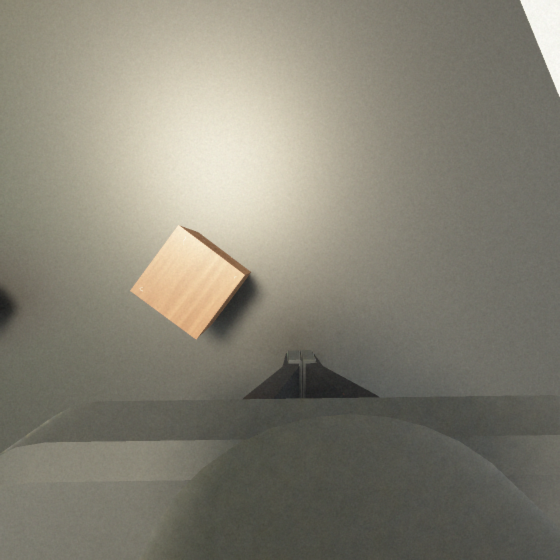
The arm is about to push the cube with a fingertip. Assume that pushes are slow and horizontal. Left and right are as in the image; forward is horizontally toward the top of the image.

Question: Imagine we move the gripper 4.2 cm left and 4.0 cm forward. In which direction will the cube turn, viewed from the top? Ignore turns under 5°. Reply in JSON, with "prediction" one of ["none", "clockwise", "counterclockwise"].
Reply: {"prediction": "none"}
